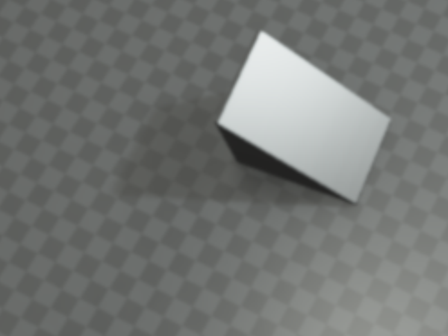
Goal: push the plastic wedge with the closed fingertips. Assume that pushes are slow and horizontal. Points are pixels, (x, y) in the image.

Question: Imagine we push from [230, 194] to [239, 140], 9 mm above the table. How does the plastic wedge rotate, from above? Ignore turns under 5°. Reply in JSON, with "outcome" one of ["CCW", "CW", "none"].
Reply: {"outcome": "CW"}
